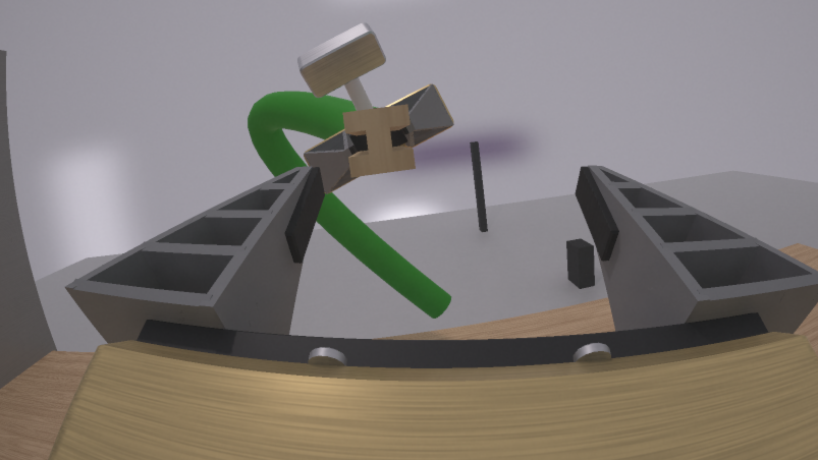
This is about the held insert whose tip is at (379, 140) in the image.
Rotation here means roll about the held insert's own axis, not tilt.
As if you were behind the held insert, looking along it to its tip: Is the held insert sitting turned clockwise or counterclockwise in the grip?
Counterclockwise
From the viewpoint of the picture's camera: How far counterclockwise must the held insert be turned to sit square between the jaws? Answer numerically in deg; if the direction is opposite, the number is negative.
21
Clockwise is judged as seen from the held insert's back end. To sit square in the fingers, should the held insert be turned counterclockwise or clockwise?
Clockwise
